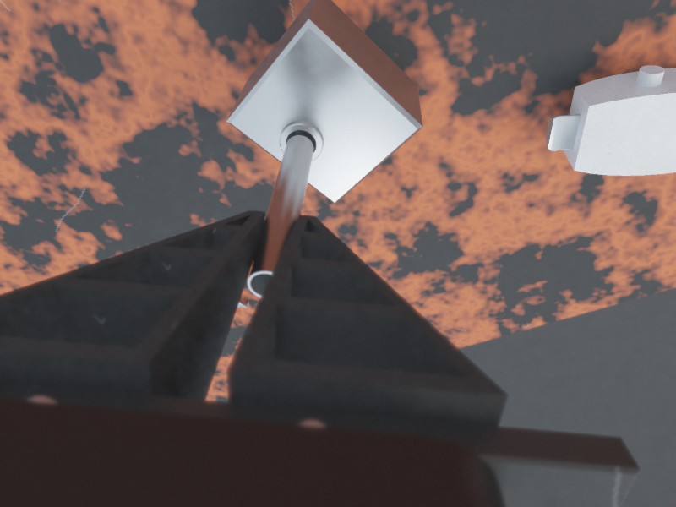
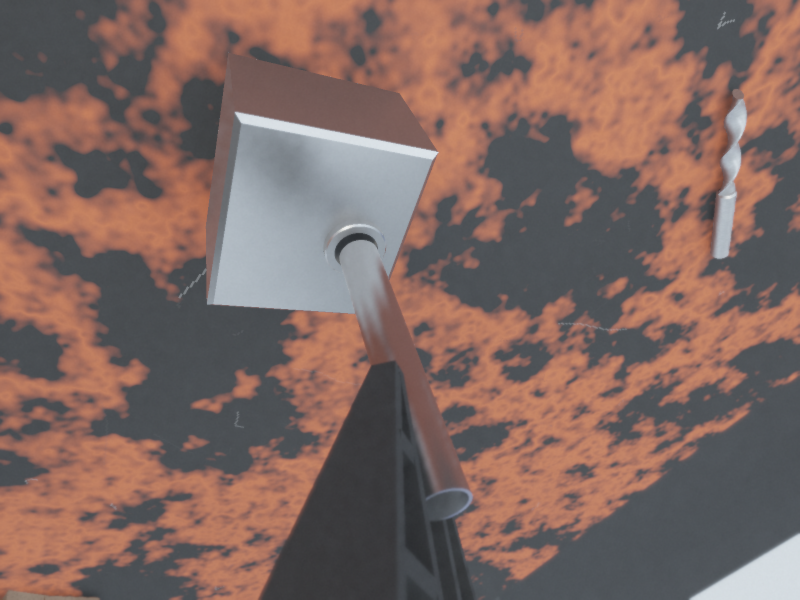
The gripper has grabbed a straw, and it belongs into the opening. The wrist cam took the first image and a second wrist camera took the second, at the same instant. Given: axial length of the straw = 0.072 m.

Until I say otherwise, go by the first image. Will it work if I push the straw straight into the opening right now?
Yes. It's lined up and straight, so push it straight in.
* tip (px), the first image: (300, 147)
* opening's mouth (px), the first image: (301, 144)
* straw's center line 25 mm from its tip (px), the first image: (291, 185)
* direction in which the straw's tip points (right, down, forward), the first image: [0.06, -0.67, 0.74]
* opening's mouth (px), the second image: (356, 251)
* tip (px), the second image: (358, 256)
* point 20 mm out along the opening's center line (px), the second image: (372, 300)
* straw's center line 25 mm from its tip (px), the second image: (380, 320)
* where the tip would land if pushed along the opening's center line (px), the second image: (357, 251)
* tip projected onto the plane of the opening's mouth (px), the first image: (300, 144)
